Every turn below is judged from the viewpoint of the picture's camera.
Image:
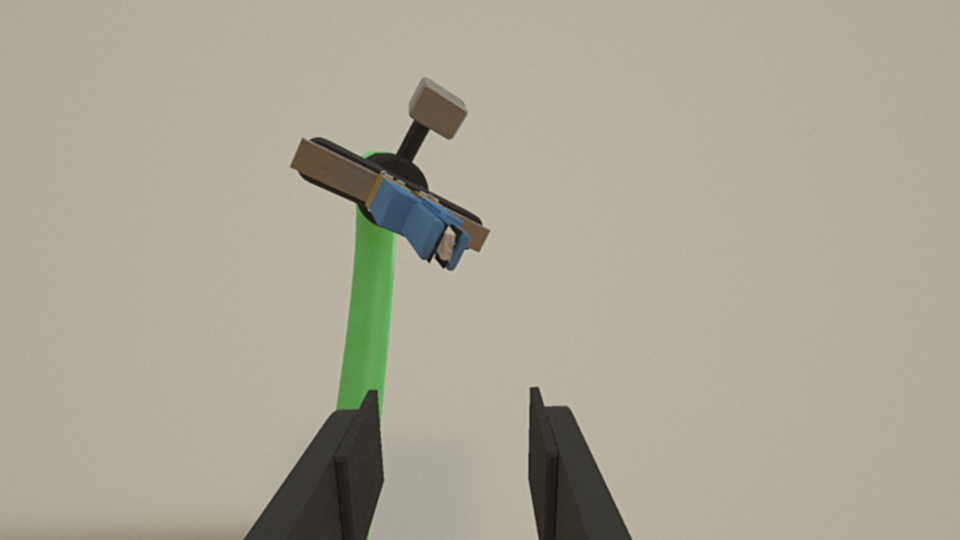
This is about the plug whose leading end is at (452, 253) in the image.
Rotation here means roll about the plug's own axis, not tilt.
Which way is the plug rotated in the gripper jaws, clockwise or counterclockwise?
Counterclockwise

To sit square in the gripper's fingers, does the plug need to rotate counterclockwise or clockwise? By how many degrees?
17° clockwise
